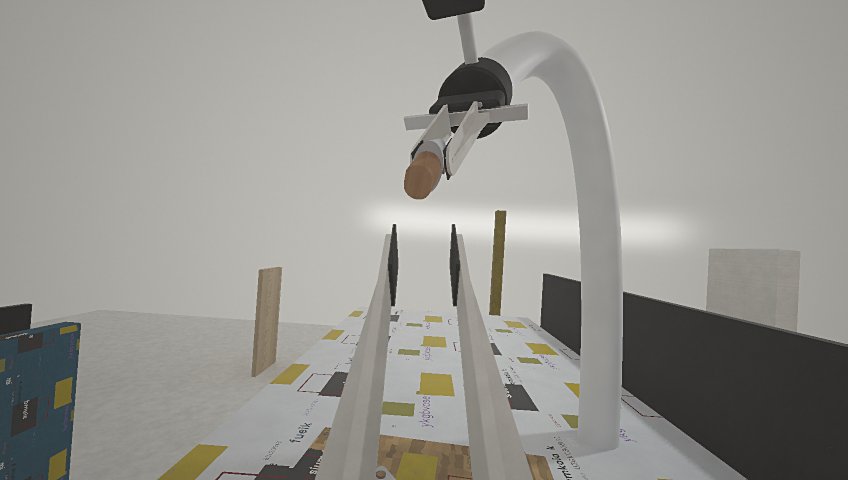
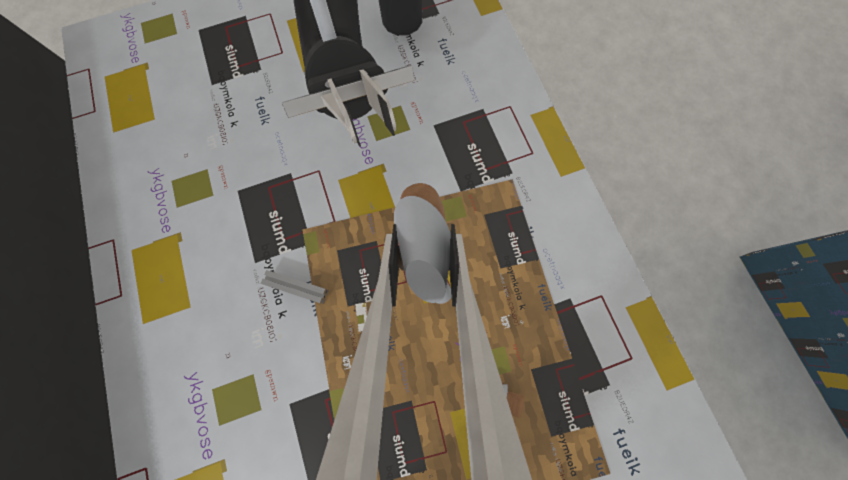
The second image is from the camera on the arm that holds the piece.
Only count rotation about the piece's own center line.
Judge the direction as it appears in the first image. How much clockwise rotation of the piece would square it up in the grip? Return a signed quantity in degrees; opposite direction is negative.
-21

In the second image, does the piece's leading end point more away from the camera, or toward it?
Away

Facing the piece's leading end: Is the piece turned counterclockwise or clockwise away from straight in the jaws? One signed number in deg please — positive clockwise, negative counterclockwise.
21
